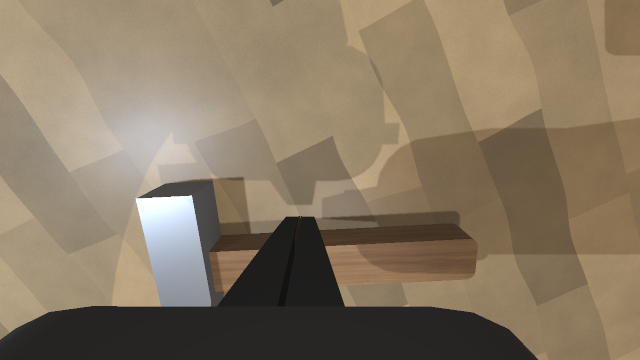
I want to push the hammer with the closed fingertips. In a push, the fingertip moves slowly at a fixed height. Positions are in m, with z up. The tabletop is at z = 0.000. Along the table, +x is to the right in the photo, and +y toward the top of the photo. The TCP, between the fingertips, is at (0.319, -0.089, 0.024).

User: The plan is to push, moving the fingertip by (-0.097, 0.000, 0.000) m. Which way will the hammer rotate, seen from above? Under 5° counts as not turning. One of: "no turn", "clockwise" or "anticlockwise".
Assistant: anticlockwise

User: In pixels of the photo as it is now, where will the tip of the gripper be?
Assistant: (119, 227)

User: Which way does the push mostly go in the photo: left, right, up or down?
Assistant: left

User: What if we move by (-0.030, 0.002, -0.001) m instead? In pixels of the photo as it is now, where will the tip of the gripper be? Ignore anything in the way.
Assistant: (243, 222)
